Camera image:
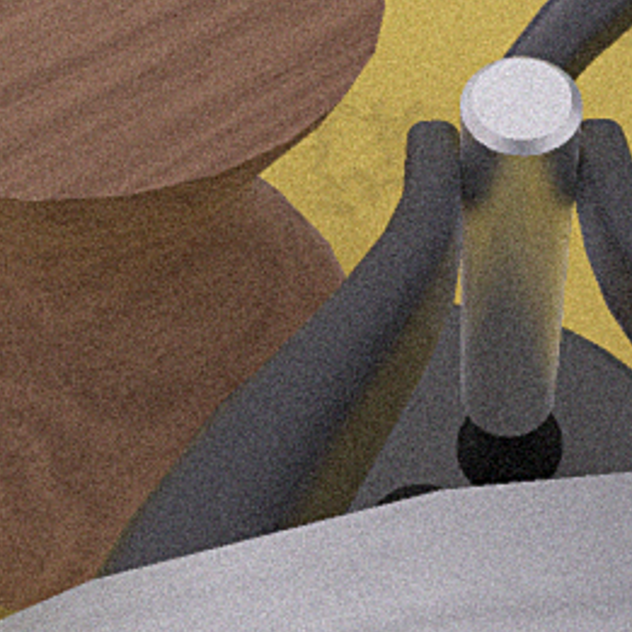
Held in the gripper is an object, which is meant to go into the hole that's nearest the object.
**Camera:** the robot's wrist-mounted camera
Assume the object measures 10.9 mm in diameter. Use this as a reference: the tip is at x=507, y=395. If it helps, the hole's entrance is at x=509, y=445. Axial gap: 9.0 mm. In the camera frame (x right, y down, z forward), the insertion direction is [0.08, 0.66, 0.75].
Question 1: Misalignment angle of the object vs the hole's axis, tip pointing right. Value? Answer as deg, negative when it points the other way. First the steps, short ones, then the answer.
Tip at x=507, y=395
50 mm back along its center line: x=519, y=148
If it were straight, that would be at x=469, y=153
The difference has a component of 50.4 px right
At about 10.85 px/mm, that's 50.4 / 10.85 = 4.6 mm
Its back end leans asin(4.6 / 50) = 5° that way, so its tip points left
Answer: -5
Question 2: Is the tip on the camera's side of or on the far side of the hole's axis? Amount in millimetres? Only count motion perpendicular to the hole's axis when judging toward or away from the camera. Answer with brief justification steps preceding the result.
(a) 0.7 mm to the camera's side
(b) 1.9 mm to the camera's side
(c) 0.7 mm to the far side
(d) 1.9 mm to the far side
Tip at x=507, y=395, hole at x=509, y=445
Gap along the axis ≈ 9.0 mm
Pushed straight in, it lands at x=512, y=429
Its miss has a component of 15.4 px away from the camera
Scale that way ≈ 7.91 px/mm
Offset = 15.4 / 7.91 = 1.9 mm
Answer: d
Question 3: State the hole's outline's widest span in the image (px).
107 px
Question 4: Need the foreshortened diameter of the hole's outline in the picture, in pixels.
102 px
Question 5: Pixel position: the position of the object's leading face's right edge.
x=545, y=391
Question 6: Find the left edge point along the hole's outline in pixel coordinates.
x=456, y=454
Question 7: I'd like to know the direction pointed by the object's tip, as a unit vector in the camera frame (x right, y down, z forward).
[-0.01, 0.67, 0.75]
